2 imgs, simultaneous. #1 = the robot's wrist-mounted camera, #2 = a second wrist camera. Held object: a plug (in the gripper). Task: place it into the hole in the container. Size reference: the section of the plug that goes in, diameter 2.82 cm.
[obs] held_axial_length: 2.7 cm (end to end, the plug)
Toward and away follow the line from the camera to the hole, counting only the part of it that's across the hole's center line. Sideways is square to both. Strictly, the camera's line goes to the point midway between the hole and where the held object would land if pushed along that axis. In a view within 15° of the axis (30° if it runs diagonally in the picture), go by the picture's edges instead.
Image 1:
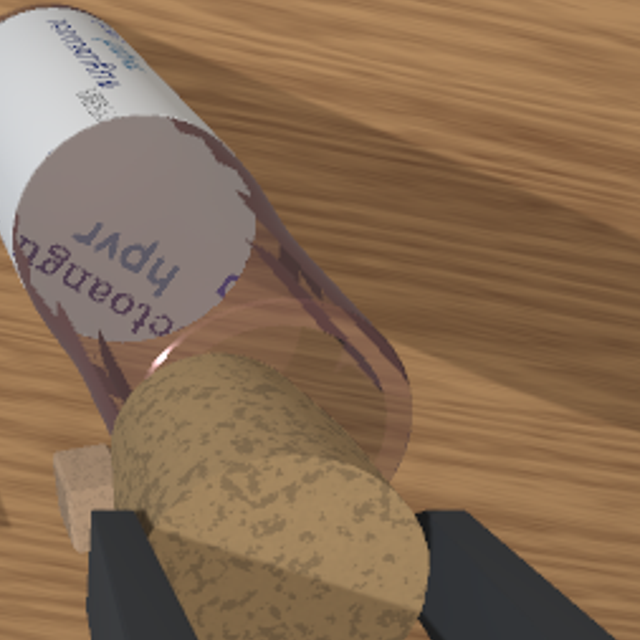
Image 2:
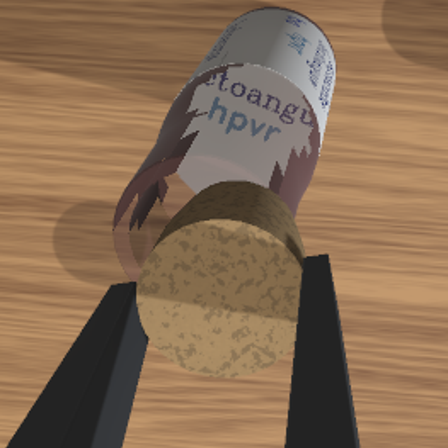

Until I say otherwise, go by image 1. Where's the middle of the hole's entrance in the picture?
[270, 431]

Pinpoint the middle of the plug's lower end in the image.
[210, 442]

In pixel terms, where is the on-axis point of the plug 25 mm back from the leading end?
[274, 570]

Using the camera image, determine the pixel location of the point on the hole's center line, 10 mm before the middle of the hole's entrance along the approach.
[301, 477]

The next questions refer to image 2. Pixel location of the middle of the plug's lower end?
[237, 236]

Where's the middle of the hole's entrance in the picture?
[199, 237]

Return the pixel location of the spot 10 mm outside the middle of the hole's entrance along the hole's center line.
[190, 258]

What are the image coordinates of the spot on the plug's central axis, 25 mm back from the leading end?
[224, 294]

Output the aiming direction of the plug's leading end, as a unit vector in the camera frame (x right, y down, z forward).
[0.00, -0.24, 0.97]

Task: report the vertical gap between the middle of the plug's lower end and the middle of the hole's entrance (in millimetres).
2 mm

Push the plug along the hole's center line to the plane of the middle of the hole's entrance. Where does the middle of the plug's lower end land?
[239, 232]

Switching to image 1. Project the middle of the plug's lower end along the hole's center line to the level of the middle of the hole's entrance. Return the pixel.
[204, 433]

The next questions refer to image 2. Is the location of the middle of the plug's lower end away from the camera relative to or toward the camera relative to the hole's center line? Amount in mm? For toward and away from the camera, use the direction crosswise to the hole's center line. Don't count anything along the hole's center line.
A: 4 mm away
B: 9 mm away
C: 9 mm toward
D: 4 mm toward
D

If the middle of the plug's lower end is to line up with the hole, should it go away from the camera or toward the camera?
Away

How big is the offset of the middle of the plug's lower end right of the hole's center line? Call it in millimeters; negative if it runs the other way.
7

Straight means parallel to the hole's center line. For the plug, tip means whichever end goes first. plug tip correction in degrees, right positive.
3

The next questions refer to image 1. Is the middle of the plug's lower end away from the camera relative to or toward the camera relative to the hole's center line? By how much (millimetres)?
Toward, 4 mm

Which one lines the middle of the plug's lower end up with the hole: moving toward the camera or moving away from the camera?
Away
